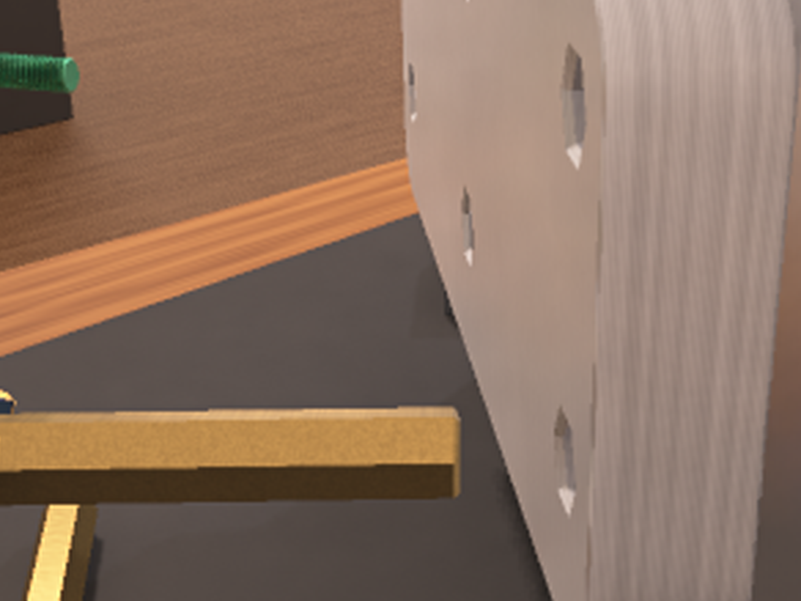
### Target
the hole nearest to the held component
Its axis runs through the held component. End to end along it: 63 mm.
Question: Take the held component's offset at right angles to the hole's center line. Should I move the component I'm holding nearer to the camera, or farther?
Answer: I should move it farther.
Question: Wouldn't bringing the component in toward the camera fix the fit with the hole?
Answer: No
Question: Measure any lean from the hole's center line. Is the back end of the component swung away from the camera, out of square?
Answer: Yes
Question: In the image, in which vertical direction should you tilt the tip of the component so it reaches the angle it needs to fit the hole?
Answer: Up
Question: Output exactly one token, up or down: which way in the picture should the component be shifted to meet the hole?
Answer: down
